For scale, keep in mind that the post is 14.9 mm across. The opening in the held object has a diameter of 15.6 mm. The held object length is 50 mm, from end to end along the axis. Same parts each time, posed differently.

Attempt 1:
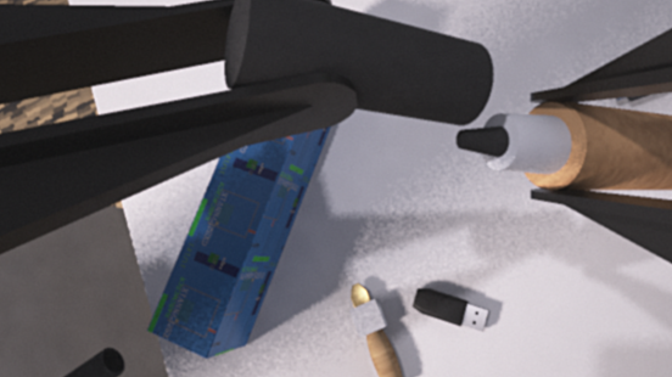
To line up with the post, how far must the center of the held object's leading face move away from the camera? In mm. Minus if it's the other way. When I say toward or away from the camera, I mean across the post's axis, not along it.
0.8
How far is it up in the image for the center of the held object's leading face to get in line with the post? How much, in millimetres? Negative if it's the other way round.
-12.2
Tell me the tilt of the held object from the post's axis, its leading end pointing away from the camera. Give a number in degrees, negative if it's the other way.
-2.0
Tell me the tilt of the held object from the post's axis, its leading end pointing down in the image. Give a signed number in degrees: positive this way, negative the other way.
3.6
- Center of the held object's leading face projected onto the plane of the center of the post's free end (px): (470, 84)

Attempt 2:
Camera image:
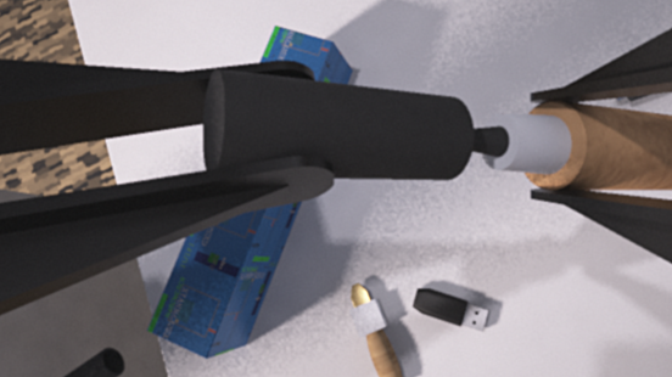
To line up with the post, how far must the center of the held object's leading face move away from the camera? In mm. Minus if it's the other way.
0.0
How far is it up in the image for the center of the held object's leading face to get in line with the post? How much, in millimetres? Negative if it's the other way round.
0.0
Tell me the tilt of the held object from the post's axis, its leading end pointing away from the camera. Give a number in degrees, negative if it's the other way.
0.0
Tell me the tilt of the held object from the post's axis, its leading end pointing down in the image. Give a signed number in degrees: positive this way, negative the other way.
0.0
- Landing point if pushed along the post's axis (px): (461, 139)

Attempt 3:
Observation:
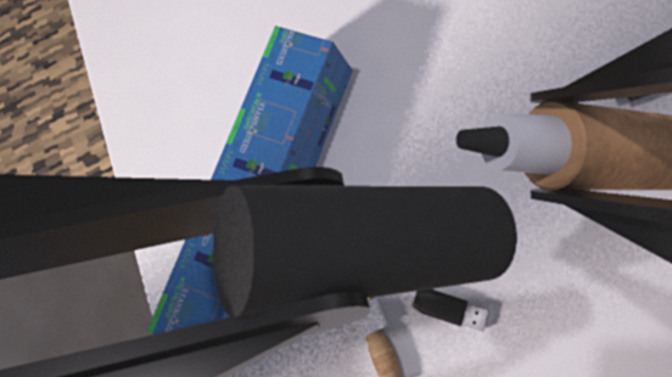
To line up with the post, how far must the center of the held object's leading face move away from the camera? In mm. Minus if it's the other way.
11.4
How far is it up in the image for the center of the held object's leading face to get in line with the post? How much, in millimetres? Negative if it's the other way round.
19.7
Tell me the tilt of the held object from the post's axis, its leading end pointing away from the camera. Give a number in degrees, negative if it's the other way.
4.5
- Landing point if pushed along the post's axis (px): (496, 232)

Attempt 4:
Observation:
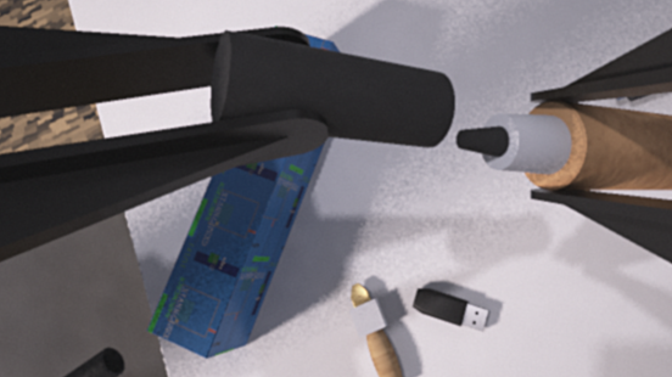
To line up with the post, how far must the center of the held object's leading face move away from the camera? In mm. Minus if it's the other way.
-11.3
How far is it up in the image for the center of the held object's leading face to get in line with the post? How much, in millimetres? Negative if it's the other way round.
-6.3
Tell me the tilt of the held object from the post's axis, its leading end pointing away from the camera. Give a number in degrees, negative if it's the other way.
-1.4
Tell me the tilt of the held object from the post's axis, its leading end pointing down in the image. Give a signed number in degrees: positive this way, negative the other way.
2.6
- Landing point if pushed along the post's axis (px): (435, 110)

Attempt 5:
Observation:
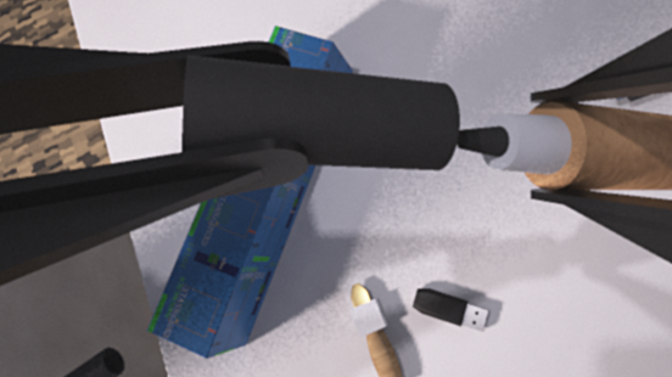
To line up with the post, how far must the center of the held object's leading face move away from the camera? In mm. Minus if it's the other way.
3.0
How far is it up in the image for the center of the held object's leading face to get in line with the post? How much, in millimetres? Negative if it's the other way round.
-2.3
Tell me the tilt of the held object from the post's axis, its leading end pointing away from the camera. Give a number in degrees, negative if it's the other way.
-10.0
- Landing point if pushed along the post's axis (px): (470, 129)

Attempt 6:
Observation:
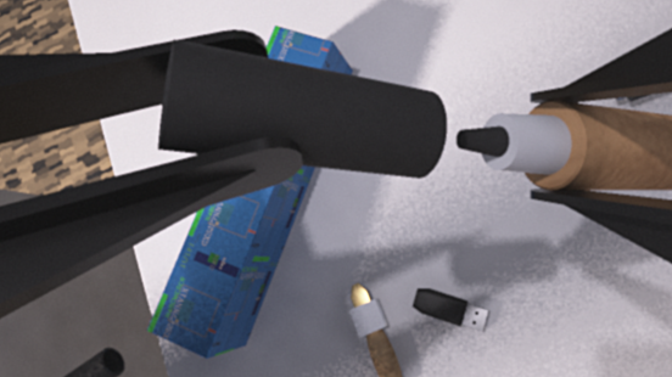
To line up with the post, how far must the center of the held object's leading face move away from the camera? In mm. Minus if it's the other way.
1.8
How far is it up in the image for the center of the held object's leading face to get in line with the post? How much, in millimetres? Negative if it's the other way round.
-0.5
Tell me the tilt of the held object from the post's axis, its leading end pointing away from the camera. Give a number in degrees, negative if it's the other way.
-3.7
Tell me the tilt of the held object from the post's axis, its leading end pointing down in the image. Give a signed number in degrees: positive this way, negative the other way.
4.3
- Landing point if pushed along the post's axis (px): (466, 137)

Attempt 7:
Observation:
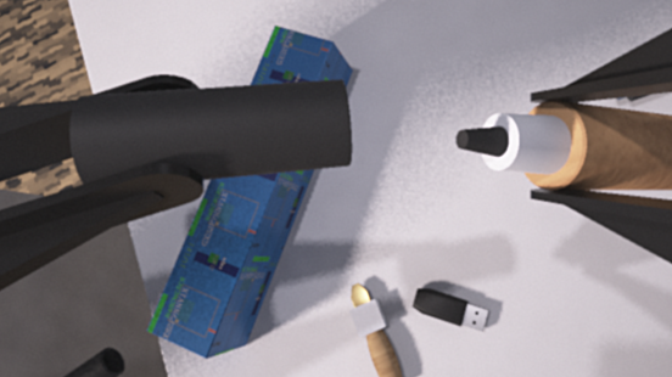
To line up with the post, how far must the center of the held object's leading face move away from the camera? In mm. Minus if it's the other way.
-8.2
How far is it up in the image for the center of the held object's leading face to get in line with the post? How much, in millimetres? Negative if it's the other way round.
-1.8
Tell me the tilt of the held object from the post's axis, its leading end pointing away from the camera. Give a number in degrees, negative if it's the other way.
-18.6
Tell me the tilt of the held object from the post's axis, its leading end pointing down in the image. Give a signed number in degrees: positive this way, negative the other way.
-8.7
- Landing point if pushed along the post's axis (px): (441, 129)

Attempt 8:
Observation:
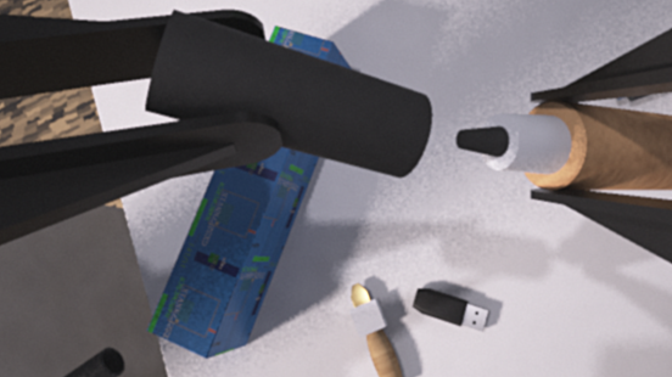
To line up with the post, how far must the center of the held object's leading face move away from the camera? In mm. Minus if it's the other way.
-0.2
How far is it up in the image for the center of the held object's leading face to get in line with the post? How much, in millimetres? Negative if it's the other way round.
0.0
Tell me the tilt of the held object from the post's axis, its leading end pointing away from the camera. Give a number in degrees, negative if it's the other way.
-8.2
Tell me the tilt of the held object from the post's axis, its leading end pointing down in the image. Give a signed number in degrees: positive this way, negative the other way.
11.9
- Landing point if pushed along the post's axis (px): (461, 139)
